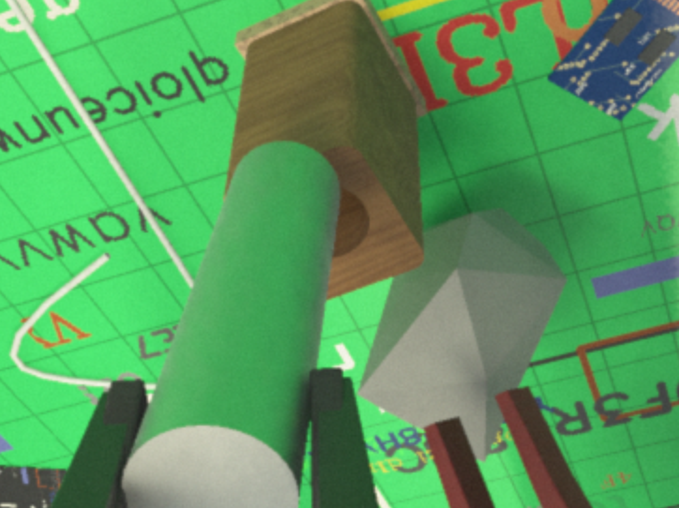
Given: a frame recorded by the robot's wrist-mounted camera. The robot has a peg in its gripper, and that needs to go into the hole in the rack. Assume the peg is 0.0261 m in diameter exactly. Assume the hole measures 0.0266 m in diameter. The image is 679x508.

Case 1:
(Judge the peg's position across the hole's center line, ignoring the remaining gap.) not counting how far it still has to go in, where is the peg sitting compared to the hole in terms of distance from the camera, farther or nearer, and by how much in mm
nearer, 20.3 mm
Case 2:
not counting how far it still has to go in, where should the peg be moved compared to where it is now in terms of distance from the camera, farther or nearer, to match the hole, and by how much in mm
farther, 20.3 mm
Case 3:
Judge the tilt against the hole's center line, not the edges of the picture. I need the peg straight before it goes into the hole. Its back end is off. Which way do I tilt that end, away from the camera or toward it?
Away from the camera.
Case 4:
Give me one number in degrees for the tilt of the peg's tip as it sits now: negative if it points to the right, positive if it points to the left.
-3.2°
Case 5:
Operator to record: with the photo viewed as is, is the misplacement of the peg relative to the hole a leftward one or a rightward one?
Leftward
